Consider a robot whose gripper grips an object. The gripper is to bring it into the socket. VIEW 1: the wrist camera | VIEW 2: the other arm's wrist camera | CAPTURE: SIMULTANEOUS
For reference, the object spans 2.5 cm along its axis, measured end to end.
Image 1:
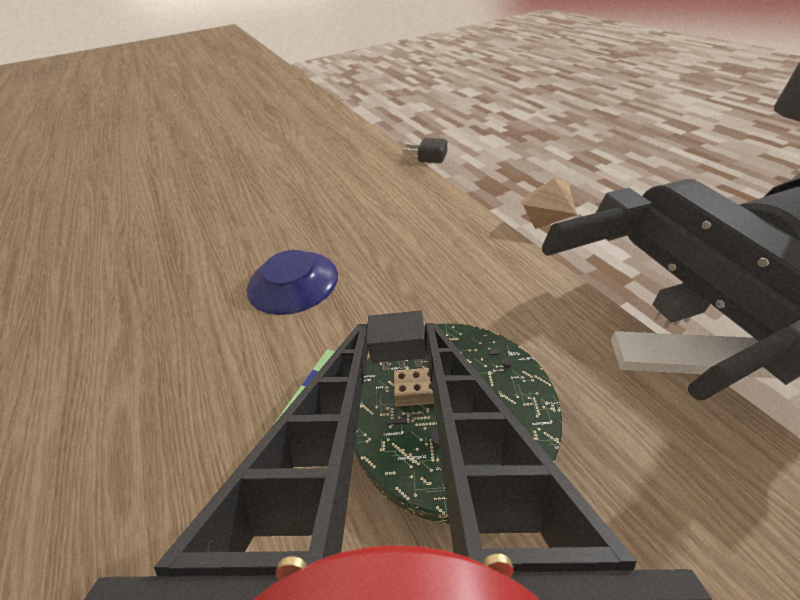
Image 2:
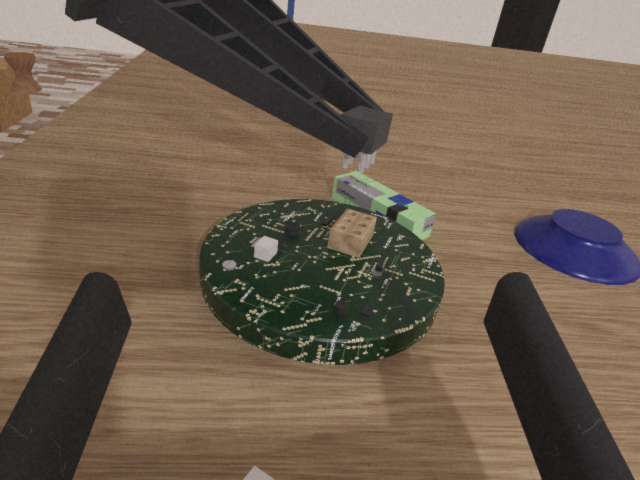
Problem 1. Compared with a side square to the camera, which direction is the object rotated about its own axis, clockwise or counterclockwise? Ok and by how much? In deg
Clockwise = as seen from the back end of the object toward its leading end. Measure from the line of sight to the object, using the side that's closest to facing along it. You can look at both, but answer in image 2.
16° clockwise
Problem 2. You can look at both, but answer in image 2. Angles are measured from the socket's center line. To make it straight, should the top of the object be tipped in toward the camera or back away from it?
It should be tipped 4 degrees in toward the camera.
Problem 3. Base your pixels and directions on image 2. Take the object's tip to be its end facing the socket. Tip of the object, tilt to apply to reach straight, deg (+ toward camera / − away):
-4°
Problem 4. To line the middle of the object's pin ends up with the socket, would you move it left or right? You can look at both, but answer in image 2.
right
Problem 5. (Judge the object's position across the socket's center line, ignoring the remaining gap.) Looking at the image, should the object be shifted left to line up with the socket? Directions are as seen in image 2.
No
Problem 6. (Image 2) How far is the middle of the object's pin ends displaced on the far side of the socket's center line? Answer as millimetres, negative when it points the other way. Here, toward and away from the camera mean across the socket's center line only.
7
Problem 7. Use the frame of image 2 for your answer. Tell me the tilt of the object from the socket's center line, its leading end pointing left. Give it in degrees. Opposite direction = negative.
1
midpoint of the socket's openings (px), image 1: (416, 380)
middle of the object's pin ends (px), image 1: (401, 359)
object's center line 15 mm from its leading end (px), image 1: (397, 339)
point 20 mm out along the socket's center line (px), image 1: (414, 358)
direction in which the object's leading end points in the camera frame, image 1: [0.13, 0.70, 0.70]
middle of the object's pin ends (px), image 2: (358, 164)
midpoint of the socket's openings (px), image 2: (354, 222)
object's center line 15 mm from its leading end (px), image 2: (364, 134)
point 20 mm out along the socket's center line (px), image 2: (361, 185)
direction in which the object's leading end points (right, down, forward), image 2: [-0.15, 0.87, 0.47]
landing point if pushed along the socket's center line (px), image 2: (349, 214)
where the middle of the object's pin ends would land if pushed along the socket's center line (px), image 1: (405, 389)
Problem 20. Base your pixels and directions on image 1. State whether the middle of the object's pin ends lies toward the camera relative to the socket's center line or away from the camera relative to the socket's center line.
toward
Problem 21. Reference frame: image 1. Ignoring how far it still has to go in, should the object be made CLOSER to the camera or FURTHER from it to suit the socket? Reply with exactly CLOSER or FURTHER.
FURTHER
